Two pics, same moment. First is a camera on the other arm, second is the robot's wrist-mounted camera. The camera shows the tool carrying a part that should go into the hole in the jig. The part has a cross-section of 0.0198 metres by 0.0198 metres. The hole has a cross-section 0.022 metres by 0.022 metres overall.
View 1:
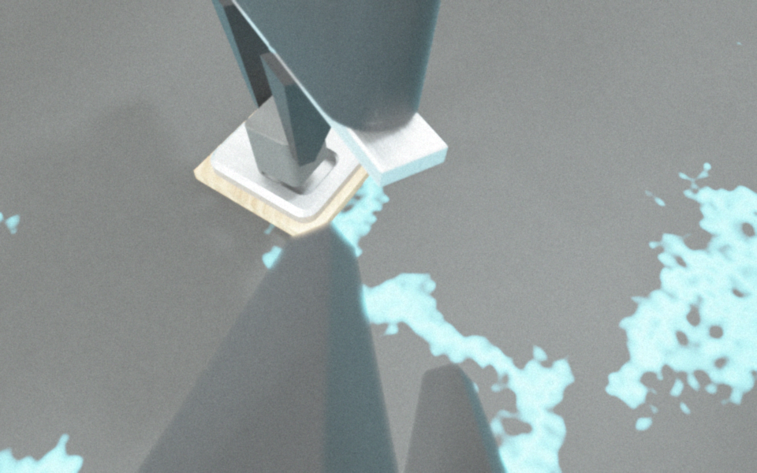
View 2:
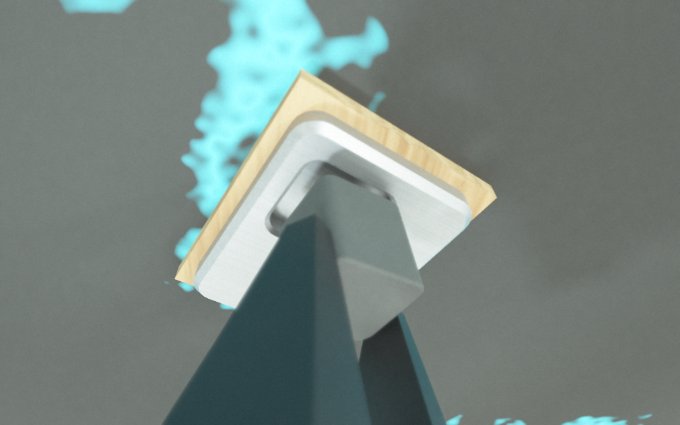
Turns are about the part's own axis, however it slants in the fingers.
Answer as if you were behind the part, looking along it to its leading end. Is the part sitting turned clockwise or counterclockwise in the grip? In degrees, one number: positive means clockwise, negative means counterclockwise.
-25
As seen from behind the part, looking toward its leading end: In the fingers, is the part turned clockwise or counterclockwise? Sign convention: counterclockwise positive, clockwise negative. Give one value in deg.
25
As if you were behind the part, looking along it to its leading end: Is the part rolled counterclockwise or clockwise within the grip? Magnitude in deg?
25° counterclockwise
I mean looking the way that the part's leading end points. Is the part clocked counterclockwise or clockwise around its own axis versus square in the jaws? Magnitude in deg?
25° counterclockwise
